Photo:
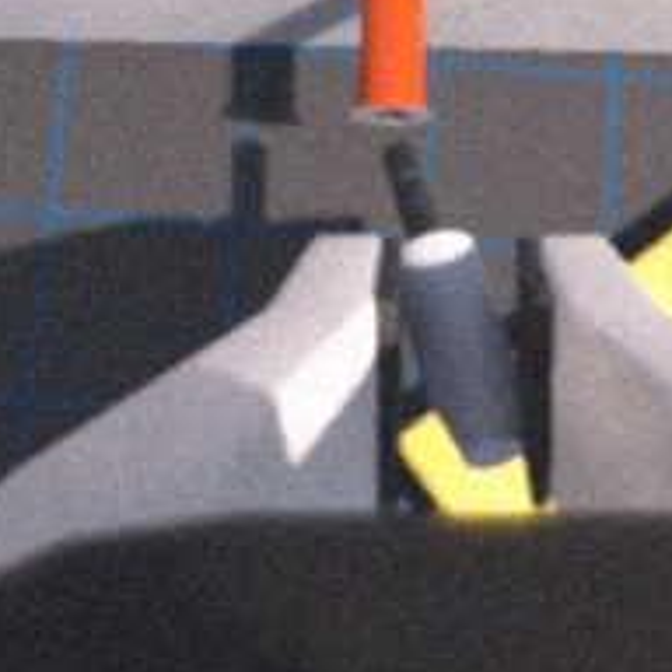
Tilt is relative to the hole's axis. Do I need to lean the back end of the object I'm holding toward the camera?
No.
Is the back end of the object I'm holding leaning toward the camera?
Yes.
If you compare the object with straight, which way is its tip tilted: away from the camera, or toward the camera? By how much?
Away from the camera, 24.2 degrees
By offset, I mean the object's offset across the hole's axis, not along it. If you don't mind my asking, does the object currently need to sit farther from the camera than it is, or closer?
farther
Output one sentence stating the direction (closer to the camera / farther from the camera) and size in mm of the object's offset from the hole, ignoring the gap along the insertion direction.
The object is 2.7 mm closer to the camera.
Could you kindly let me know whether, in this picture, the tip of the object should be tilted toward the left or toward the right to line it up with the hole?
The tip should be tilted toward the right.
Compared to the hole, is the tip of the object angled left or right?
Left.
